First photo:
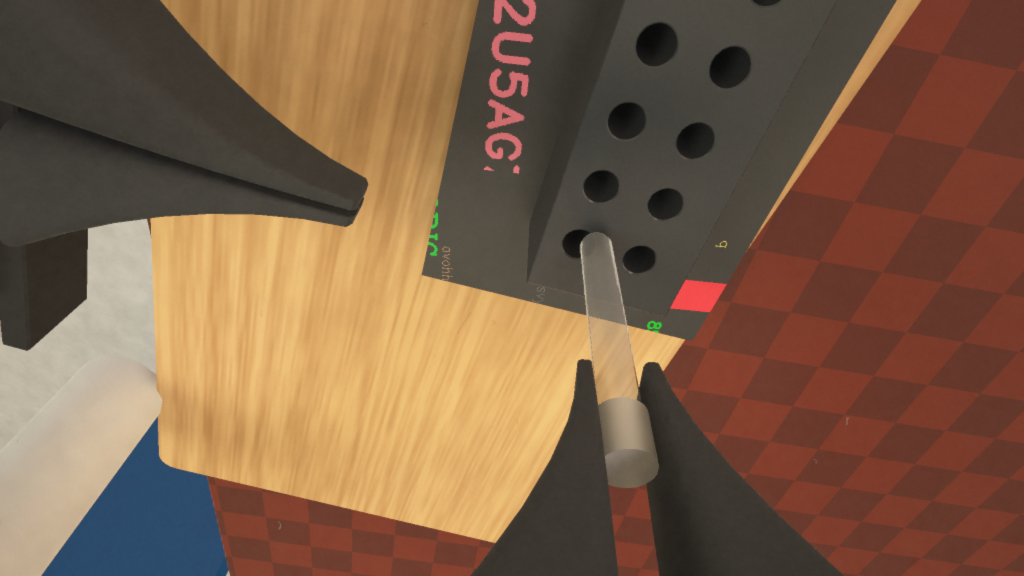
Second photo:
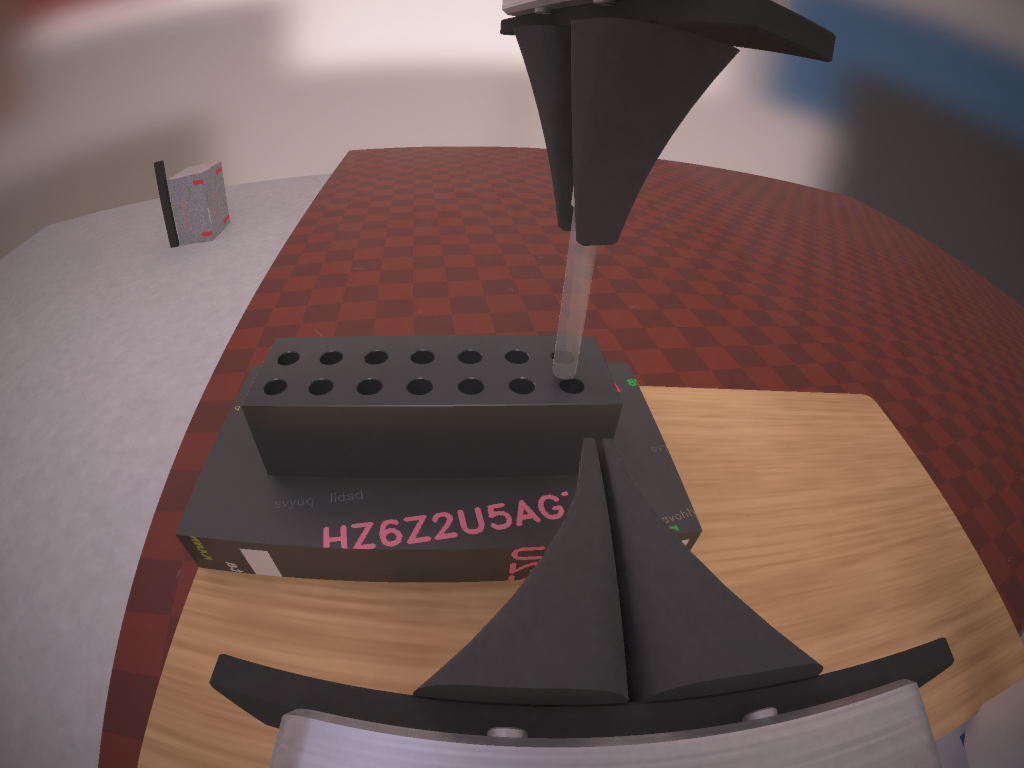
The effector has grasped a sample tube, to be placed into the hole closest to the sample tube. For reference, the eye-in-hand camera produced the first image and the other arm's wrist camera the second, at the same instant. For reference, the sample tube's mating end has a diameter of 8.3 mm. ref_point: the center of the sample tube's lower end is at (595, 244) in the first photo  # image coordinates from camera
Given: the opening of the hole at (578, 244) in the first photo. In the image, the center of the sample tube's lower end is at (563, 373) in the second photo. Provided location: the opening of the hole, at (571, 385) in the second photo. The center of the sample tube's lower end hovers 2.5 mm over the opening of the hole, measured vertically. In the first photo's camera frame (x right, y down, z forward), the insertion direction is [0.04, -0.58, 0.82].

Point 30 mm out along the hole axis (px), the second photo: (584, 309)
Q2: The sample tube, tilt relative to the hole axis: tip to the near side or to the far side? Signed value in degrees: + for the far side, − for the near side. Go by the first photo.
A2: 0
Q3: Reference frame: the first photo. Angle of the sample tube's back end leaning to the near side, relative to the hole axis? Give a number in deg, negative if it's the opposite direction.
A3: 0
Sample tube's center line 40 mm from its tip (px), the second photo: (579, 267)
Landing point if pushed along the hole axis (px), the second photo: (562, 378)
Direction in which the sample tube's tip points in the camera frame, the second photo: [-0.07, 0.79, 0.61]
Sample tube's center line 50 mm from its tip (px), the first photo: (614, 378)
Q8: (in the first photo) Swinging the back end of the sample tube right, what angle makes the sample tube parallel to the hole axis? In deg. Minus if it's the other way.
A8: 0
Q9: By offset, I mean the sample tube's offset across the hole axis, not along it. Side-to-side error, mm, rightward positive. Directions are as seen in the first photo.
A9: 4 mm
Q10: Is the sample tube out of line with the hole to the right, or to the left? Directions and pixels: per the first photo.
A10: right
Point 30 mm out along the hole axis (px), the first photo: (585, 312)
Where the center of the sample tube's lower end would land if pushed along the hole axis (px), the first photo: (595, 240)
